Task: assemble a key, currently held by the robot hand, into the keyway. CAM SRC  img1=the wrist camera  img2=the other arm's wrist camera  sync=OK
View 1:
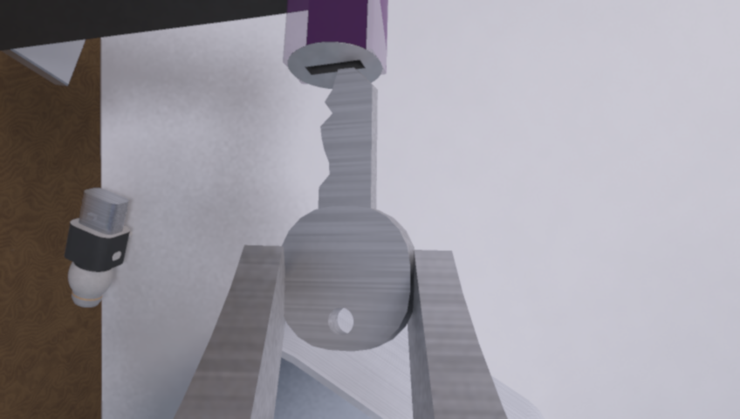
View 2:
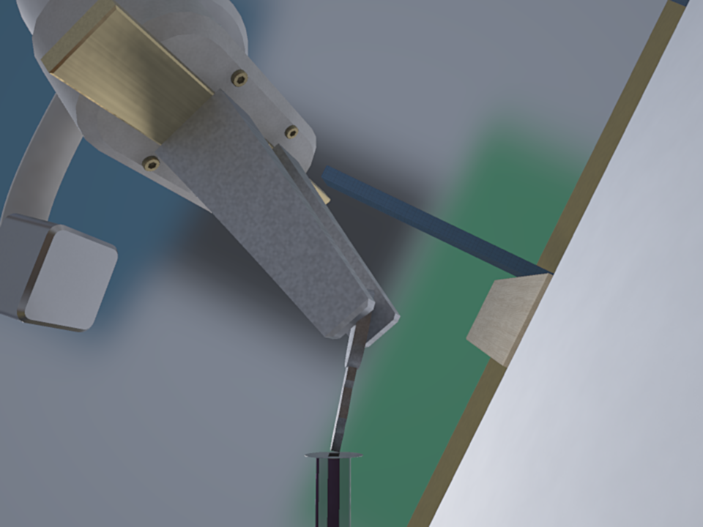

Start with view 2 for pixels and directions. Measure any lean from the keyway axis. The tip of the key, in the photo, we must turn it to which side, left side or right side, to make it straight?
right
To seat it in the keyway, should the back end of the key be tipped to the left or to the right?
left
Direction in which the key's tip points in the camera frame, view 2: [-0.20, 0.96, -0.18]
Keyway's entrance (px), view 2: (333, 455)
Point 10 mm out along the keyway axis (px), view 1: (332, 127)
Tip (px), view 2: (335, 450)
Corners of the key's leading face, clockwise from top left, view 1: (338, 69), (353, 67), (359, 72), (344, 73)
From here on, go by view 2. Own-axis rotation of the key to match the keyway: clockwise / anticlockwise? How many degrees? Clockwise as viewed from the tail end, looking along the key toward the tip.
4 degrees clockwise
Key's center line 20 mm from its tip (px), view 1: (347, 201)
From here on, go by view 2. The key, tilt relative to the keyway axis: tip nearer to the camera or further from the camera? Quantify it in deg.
3 degrees further
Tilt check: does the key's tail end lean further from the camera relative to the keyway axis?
No
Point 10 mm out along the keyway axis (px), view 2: (334, 413)
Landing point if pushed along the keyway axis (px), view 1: (349, 66)
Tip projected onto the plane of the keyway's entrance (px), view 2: (335, 454)
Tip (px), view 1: (348, 70)
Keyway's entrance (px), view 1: (335, 67)
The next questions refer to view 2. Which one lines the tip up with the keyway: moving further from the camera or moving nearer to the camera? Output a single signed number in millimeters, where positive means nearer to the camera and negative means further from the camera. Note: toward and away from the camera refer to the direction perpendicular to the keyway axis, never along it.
2.2
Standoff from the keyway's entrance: 0.8 mm
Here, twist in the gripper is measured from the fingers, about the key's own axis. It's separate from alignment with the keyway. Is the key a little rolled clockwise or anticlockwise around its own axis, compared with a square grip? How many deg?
23 degrees anticlockwise
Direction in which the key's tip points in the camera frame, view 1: [0.01, -1.00, 0.09]
